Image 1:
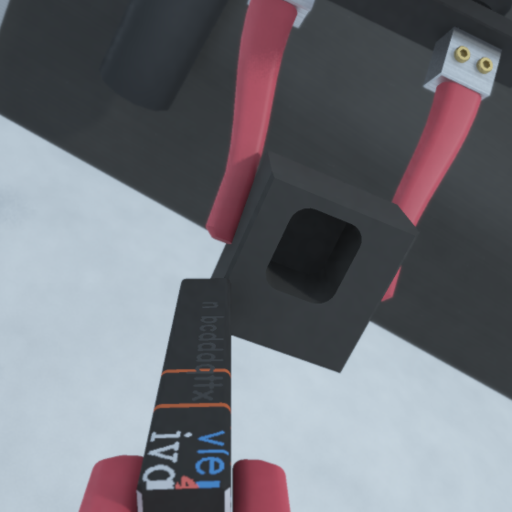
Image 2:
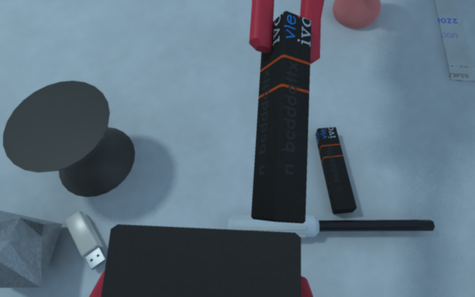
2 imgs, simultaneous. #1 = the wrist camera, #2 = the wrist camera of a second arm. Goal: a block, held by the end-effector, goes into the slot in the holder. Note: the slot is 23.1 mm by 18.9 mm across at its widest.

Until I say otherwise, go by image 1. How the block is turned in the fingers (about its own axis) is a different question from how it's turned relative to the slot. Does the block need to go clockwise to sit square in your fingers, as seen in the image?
Yes

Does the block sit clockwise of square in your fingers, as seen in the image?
No

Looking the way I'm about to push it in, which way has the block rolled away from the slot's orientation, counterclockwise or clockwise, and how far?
Counterclockwise, 23°.

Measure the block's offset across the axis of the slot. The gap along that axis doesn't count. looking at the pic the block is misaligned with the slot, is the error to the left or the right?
to the left

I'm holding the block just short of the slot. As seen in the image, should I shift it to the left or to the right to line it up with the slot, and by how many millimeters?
To the right, 27.3 mm

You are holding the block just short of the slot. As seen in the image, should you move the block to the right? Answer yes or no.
Yes

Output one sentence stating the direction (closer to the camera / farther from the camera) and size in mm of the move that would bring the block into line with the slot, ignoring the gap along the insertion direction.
Move it 9.1 mm closer to the camera.

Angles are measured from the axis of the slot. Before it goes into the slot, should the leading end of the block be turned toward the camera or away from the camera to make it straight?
toward

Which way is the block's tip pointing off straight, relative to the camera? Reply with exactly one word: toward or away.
away

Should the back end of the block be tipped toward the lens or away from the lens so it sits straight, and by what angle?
Away from the lens, 4°
